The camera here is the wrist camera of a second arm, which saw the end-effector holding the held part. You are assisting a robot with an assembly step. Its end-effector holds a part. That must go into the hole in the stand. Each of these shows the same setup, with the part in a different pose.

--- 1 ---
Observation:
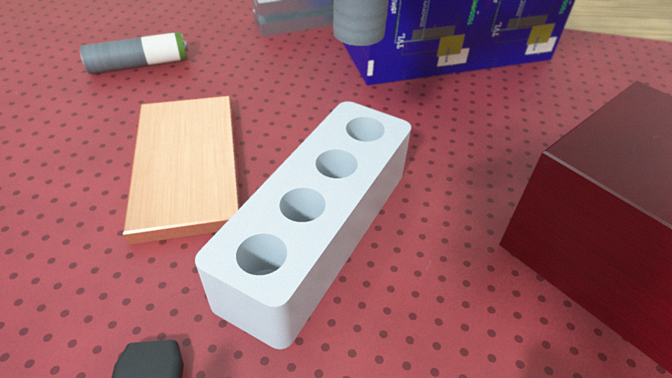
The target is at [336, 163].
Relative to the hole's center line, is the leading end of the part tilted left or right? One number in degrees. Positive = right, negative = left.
0.0
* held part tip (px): [358, 33]
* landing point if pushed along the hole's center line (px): [350, 159]

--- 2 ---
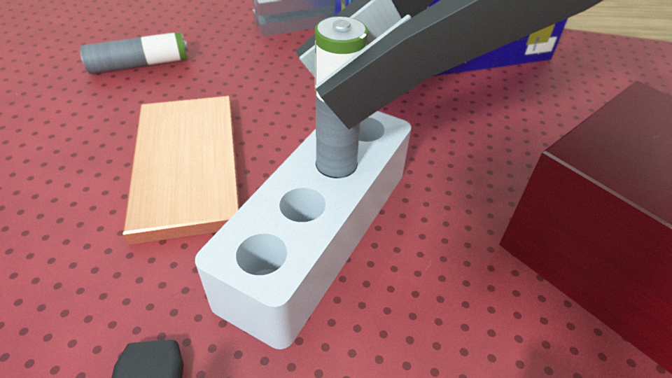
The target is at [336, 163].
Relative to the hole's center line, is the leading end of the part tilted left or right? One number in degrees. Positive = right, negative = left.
0.0
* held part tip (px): [336, 163]
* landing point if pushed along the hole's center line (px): [336, 163]

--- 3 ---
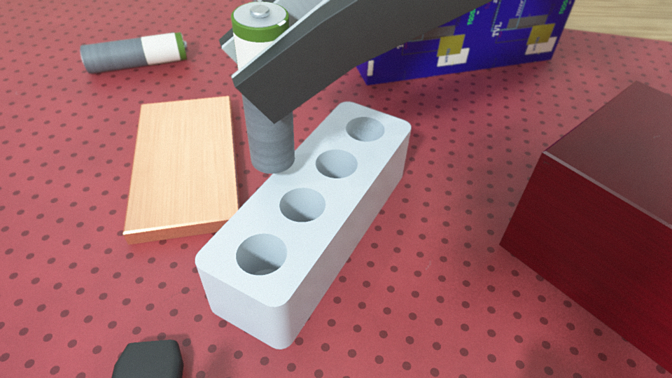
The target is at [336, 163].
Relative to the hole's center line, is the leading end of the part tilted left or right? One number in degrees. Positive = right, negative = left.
-0.5
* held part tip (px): [273, 159]
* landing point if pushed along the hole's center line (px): [274, 173]

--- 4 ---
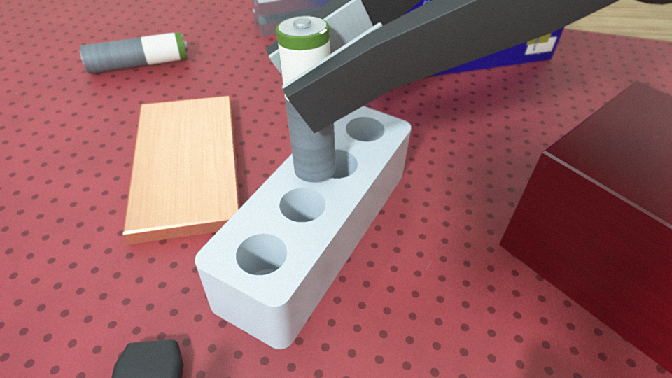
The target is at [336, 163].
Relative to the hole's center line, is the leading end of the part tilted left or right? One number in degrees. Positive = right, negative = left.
3.7
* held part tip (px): [315, 169]
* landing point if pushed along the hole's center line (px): [315, 171]

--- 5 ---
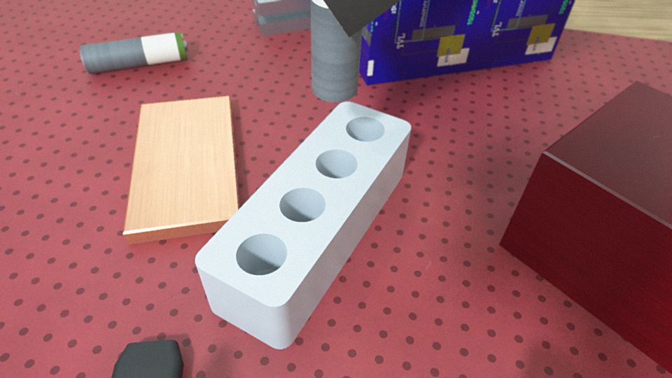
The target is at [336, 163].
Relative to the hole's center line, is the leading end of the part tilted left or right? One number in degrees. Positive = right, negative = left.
-0.1
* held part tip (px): [334, 88]
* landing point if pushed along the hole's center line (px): [332, 154]

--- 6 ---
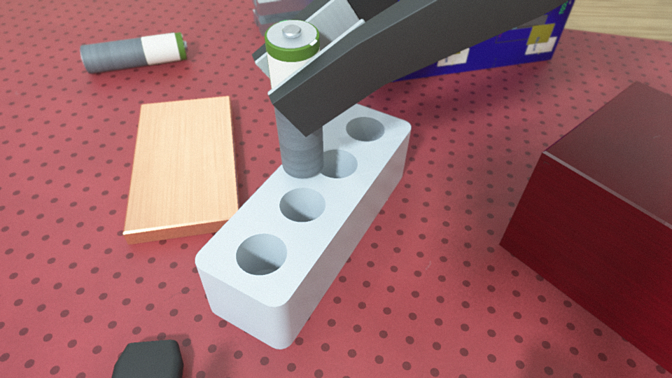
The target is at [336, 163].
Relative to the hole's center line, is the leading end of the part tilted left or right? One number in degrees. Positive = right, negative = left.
1.8
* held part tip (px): [303, 163]
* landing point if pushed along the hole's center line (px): [303, 166]

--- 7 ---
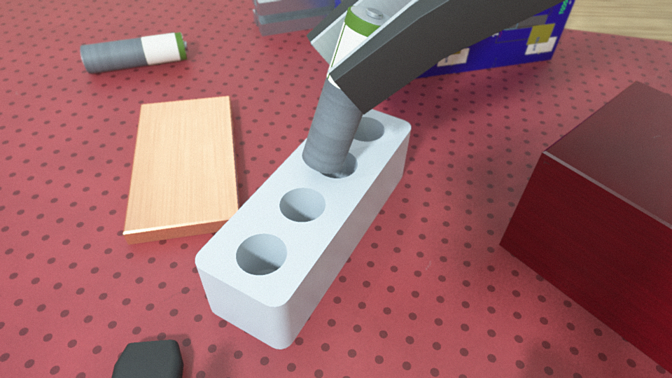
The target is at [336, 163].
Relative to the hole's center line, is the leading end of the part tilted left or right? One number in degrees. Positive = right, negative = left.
-15.7
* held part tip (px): [322, 161]
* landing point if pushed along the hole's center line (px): [322, 171]

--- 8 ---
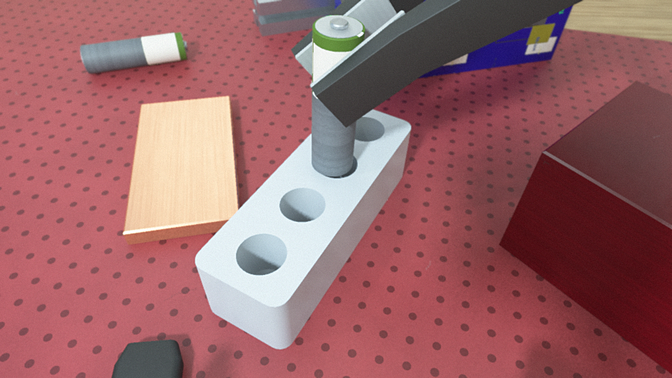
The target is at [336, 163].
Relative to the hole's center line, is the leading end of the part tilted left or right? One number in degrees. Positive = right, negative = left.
-1.0
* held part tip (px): [332, 162]
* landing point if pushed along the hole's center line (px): [331, 164]
